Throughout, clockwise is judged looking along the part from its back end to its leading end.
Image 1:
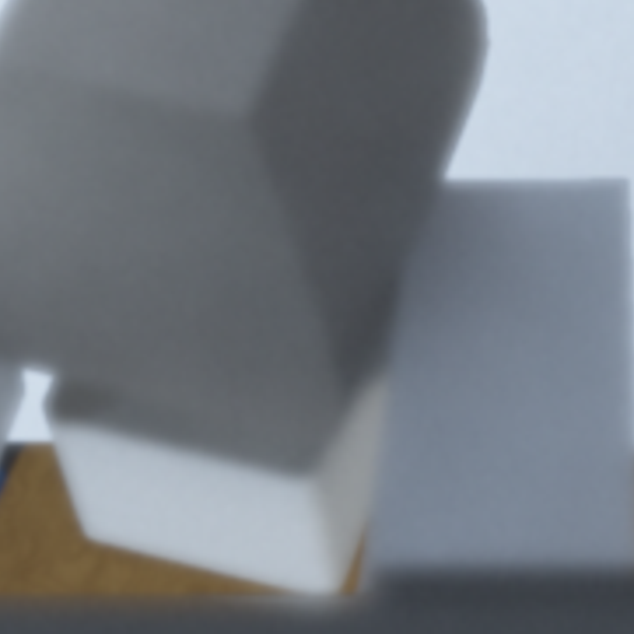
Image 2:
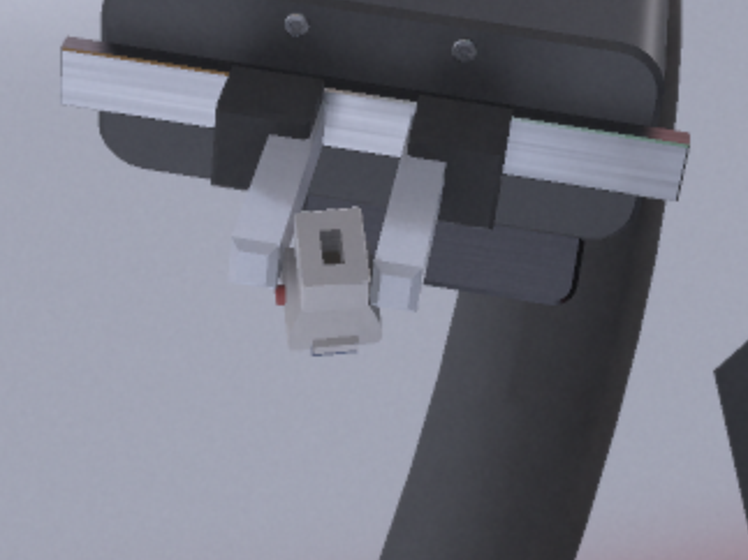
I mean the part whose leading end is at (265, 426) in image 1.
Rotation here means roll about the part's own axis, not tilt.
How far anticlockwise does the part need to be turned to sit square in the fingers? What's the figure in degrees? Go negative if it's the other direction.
+17
